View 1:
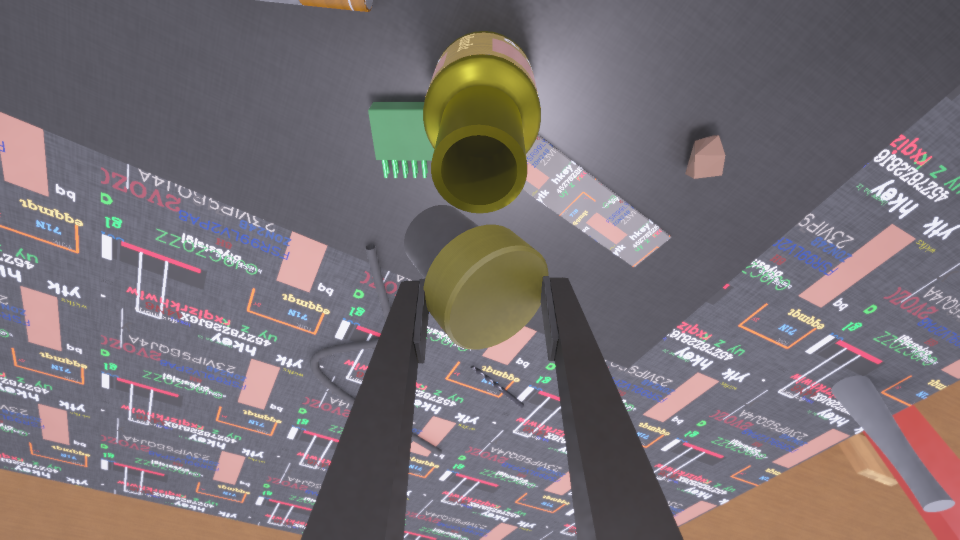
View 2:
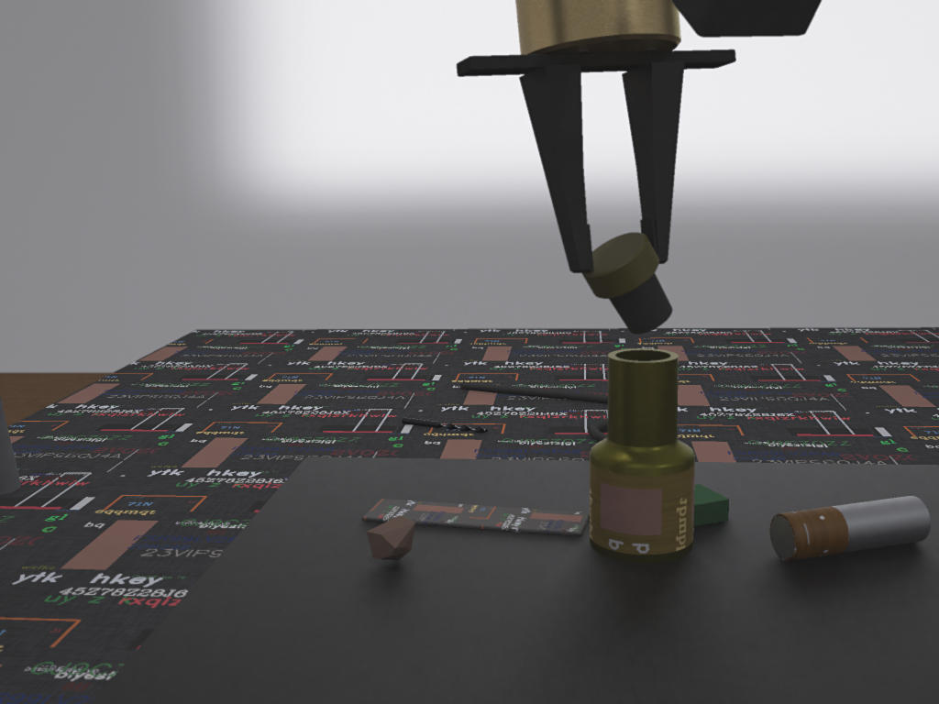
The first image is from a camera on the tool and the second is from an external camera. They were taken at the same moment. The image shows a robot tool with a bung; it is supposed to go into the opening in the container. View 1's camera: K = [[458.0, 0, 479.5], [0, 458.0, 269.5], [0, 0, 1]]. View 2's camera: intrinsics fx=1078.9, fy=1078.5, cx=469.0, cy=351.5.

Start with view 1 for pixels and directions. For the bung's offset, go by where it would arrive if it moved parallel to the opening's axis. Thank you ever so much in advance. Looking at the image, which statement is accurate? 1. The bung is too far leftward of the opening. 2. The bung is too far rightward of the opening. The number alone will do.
1

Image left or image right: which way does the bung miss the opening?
Image left

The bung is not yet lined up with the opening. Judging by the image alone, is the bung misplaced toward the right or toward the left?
Toward the left

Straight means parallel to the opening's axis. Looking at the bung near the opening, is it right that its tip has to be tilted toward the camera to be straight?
Yes

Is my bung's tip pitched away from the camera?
Yes.

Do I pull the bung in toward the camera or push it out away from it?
Pull it in toward the camera, 18.3 mm.

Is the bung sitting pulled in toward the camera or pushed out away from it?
Pushed out away from the camera, 18.3 mm.

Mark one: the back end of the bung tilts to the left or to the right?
right

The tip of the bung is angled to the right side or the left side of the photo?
It is angled to the left side.

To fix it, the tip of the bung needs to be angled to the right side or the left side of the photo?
It needs to be angled to the right side.
